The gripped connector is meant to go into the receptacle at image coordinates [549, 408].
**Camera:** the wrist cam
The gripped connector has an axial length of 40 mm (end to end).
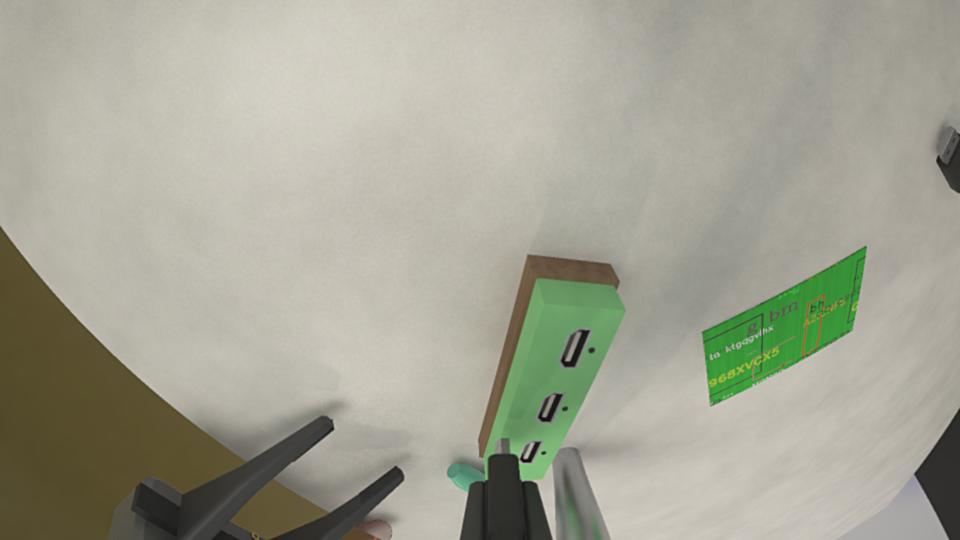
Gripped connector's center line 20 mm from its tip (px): [503, 499]
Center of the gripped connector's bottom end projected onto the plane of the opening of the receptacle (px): [499, 434]
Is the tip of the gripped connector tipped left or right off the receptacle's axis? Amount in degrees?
1° right
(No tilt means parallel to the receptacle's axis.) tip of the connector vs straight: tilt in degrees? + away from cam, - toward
+14°
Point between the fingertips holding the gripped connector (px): [503, 486]
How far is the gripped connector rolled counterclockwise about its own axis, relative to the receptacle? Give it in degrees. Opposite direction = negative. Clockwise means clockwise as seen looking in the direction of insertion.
+9
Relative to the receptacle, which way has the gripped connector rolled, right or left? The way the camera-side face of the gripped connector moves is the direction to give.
Left
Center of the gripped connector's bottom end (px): [501, 453]
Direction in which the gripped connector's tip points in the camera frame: [0.01, -0.36, 0.93]
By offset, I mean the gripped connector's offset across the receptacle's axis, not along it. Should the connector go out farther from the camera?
No
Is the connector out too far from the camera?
Yes
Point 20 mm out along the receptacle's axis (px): [560, 461]
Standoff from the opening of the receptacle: 7.7 mm
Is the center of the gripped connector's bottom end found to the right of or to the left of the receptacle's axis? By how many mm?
17.3 mm left
